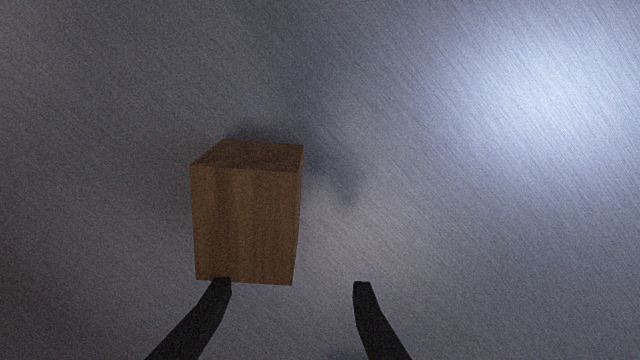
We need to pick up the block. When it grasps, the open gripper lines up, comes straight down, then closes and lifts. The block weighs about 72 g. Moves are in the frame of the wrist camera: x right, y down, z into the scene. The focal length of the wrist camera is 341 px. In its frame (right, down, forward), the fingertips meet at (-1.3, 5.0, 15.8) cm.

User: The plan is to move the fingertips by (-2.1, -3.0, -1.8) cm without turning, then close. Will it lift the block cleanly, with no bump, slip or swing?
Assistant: No

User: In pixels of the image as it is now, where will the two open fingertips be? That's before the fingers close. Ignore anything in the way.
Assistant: (168, 228) and (306, 232)

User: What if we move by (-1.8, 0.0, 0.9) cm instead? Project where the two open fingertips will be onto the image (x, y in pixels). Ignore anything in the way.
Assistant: (200, 280) and (315, 284)

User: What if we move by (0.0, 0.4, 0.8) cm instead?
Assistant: (236, 289) and (351, 293)

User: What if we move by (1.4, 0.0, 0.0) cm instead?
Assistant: (261, 286) and (382, 290)
